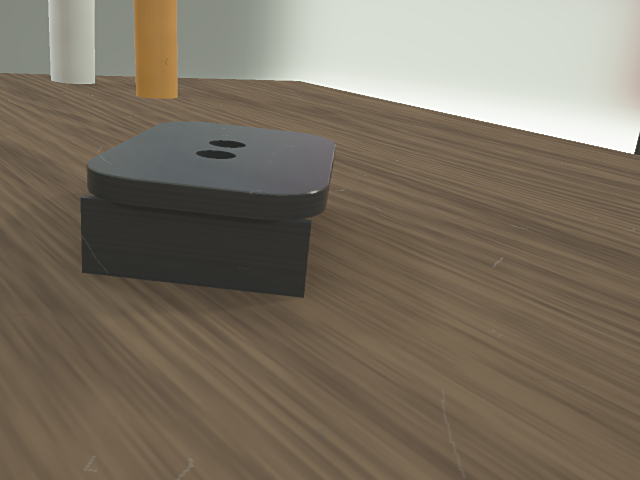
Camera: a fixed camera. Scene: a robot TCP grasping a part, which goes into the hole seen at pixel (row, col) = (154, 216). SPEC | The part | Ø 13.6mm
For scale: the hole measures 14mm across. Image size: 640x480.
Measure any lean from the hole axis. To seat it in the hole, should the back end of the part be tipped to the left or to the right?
right
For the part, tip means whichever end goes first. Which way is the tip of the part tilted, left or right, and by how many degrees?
Right, 2.0 degrees
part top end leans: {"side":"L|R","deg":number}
{"side":"L","deg":2.0}
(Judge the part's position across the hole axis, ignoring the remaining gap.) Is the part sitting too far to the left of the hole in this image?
Yes
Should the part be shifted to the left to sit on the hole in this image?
No
